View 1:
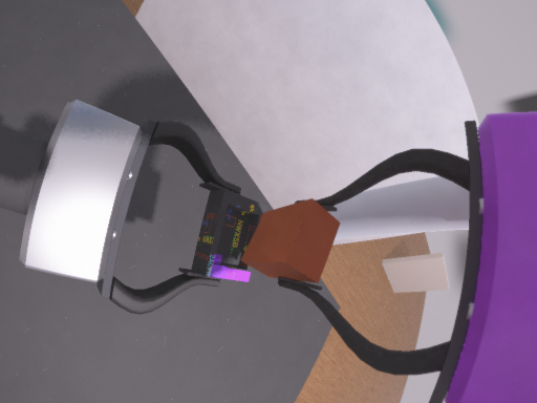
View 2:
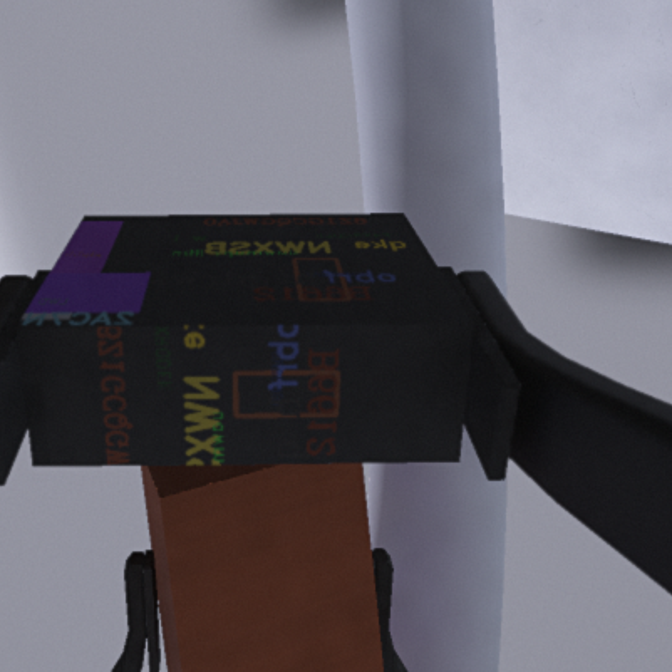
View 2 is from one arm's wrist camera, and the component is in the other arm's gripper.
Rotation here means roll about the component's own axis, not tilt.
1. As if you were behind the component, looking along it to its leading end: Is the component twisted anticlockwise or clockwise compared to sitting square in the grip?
clockwise

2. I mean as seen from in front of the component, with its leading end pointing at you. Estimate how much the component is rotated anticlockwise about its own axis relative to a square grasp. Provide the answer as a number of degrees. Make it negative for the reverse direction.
17.8

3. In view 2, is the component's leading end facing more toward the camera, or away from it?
toward
